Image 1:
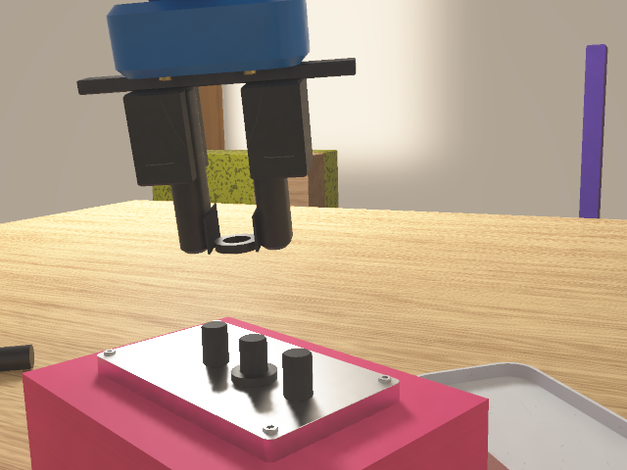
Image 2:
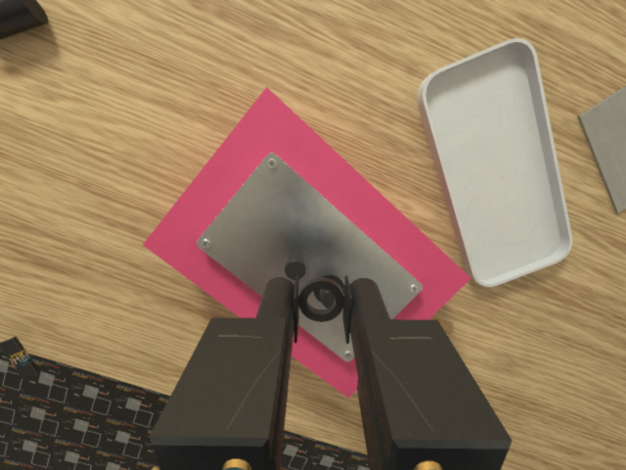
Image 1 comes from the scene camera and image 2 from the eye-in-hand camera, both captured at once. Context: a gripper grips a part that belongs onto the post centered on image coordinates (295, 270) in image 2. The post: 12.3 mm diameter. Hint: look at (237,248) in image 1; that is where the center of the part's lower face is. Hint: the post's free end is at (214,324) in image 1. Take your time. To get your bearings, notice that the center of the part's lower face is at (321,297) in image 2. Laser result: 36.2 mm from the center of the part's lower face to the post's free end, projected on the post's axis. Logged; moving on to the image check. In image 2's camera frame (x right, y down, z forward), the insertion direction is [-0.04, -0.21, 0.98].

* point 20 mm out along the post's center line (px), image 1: (212,282)
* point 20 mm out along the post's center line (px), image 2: (294,283)
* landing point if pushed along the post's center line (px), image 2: (317,270)
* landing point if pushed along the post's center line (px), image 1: (241,324)

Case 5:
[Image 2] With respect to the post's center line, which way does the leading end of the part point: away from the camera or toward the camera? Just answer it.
toward

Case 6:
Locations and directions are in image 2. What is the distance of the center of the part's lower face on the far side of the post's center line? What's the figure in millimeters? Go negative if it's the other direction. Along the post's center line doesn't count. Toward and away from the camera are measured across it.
0.8

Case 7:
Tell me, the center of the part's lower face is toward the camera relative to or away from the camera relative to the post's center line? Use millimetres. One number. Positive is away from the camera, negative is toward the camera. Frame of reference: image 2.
0.8
